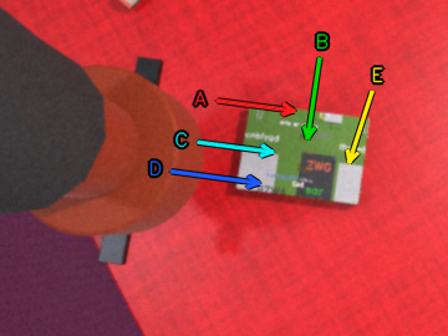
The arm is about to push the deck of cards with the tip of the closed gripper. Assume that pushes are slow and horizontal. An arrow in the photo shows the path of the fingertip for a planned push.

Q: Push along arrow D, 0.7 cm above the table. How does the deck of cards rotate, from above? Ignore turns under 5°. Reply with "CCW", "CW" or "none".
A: CCW

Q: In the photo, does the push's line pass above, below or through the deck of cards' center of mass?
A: Below it

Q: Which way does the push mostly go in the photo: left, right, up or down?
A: right

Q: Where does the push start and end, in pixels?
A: From (171, 171) to (258, 183)
